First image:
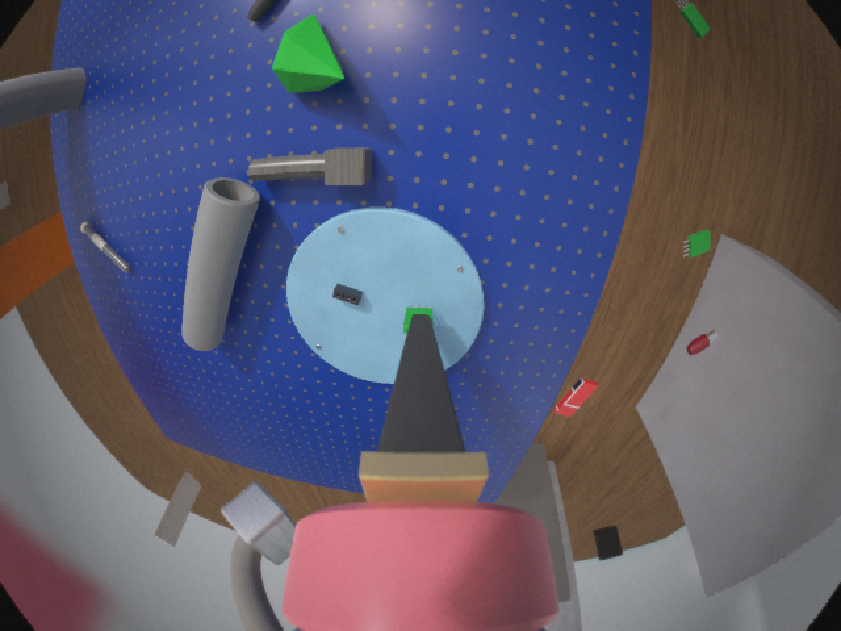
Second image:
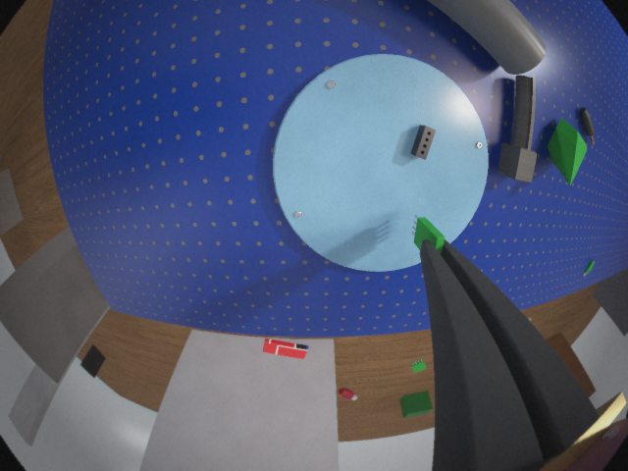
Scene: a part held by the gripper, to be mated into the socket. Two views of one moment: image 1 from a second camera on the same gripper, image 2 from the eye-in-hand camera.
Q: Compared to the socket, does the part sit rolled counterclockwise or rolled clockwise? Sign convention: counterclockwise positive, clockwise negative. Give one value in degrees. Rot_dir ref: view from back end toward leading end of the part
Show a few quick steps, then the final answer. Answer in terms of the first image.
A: Across its leading end, its midline runs from (410, 305) to (430, 306)
Matched to the socket, that would run from (410, 302) to (429, 309)
So it's rolled about 18° counterclockwise
Answer: +18
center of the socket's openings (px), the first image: (346, 297)
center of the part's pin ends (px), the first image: (420, 305)
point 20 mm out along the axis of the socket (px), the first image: (336, 315)
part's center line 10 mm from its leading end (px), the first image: (419, 313)
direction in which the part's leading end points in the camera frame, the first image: [0.04, -0.47, 0.88]
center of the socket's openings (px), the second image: (425, 143)
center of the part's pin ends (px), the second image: (414, 224)
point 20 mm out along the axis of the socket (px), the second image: (445, 149)
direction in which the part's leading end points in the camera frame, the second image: [-0.07, -0.50, 0.86]
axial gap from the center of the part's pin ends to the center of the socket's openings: 1.3 mm
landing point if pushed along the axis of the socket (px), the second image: (413, 223)
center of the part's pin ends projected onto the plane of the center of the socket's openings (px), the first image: (420, 304)

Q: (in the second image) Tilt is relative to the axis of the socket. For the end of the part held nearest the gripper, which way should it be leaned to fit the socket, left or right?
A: left

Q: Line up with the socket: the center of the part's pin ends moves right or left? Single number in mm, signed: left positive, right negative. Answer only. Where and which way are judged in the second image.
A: -0.1
